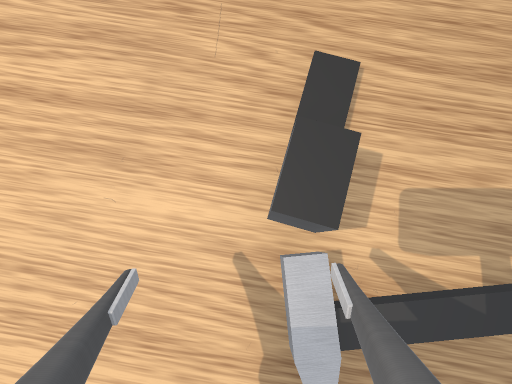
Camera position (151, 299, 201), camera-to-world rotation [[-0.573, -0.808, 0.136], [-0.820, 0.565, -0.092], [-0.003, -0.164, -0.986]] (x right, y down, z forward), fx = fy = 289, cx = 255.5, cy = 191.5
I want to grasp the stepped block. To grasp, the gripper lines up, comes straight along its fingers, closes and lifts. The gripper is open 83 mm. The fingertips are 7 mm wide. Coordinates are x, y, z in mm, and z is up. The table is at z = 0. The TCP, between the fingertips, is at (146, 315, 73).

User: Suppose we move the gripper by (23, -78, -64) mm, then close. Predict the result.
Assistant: It's held firmly, and lifts cleanly.

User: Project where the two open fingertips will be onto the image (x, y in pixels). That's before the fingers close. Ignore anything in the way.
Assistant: (255, 167) and (376, 163)

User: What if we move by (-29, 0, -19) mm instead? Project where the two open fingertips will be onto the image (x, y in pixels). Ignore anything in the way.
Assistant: (185, 320) and (357, 315)

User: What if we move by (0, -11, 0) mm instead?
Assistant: (159, 259) and (350, 254)

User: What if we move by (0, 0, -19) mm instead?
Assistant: (153, 269) and (321, 264)

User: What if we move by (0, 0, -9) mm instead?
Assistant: (145, 271) and (325, 266)
